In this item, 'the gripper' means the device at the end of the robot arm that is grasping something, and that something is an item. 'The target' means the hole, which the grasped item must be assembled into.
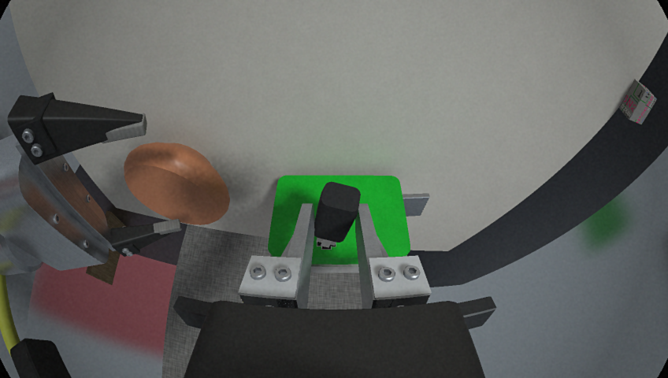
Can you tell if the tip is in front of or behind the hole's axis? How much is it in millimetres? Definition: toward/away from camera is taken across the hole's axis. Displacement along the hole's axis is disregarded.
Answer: in front, 3.6 mm

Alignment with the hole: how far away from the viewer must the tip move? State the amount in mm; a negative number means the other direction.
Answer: 3.6

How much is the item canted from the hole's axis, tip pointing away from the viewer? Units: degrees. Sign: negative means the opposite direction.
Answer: 1.2

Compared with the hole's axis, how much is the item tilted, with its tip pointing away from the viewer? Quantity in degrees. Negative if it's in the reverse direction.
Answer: 1.2

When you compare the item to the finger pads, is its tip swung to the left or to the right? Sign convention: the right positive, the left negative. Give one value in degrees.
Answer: -9.3

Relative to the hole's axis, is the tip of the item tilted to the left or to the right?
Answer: left

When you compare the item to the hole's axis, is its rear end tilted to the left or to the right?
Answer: right

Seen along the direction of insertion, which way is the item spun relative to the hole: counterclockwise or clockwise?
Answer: It's spun clockwise.

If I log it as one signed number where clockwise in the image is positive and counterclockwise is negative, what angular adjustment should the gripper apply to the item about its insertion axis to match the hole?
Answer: -10.3°

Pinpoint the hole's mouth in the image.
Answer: (326, 241)

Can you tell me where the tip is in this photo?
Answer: (326, 238)

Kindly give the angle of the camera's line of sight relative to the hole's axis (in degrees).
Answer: 21.9°

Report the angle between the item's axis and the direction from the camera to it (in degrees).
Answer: 23.1°

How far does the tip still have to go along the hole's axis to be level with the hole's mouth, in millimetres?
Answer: 12.8 mm
